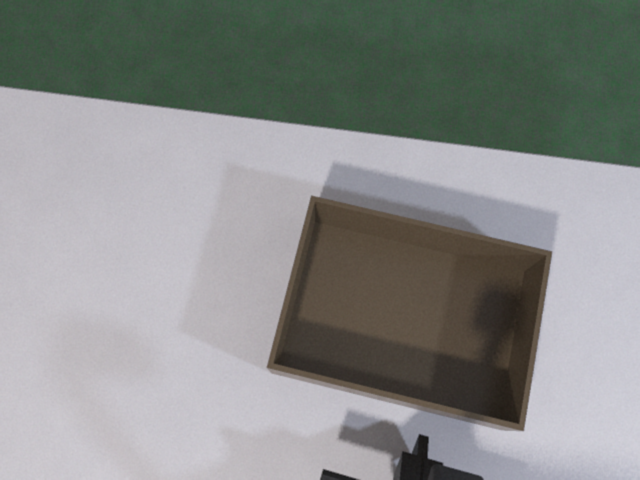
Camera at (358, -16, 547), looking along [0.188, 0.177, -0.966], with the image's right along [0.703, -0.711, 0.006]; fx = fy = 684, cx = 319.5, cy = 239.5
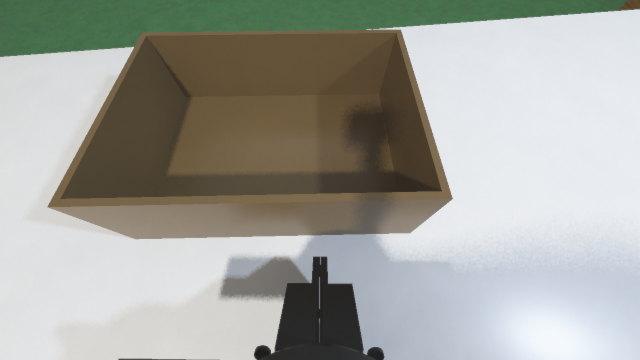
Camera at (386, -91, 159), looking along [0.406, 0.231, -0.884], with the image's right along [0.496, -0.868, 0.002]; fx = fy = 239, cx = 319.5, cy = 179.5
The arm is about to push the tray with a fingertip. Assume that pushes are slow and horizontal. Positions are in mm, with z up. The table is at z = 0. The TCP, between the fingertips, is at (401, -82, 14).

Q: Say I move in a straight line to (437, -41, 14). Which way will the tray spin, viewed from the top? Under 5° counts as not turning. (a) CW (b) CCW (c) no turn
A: c

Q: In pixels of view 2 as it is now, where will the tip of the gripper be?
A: (293, 190)

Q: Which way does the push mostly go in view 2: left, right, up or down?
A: up

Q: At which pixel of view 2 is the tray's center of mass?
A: (275, 138)
